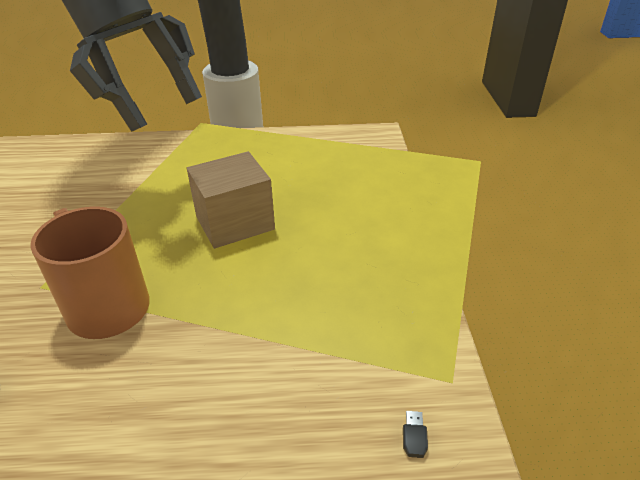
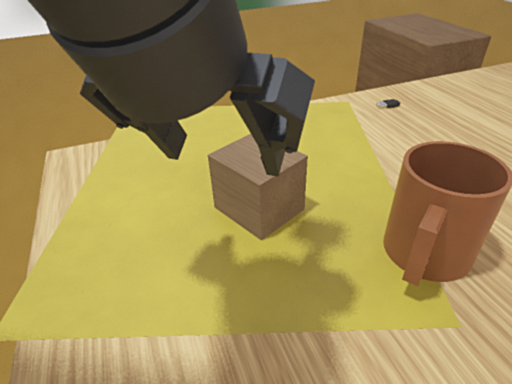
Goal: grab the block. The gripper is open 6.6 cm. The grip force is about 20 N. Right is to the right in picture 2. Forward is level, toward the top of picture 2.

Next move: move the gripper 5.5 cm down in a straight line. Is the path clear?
Yes.
